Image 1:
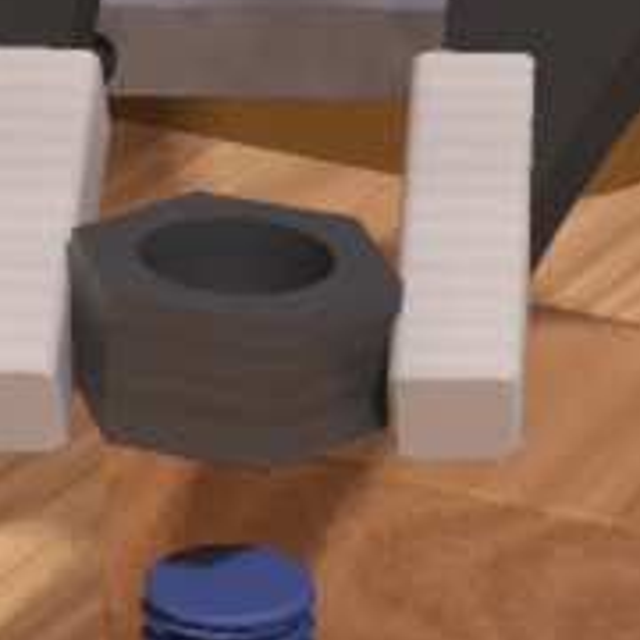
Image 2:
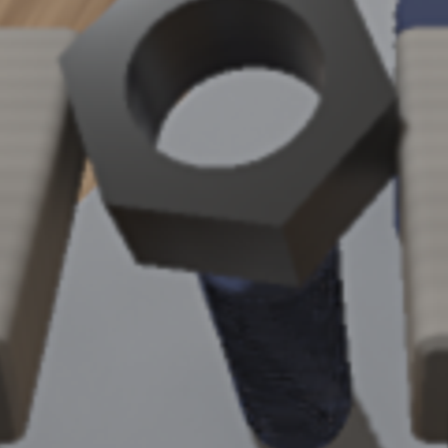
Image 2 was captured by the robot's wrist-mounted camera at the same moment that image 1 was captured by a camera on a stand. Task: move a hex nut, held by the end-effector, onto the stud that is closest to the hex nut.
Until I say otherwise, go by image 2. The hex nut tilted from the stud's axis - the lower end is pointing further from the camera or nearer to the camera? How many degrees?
nearer, 1°

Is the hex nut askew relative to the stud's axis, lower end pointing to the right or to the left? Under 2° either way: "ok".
right
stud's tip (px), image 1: (228, 578)
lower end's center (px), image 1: (228, 401)
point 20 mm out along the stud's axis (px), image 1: (229, 302)
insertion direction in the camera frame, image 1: [-0.02, 0.85, 0.53]
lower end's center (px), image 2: (247, 148)
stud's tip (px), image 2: (262, 228)
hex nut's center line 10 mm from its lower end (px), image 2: (224, 77)
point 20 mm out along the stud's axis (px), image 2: (237, 105)
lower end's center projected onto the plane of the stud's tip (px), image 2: (262, 224)
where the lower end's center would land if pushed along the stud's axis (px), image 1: (228, 580)

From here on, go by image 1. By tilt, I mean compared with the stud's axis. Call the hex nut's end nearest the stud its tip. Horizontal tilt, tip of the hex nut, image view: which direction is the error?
Left
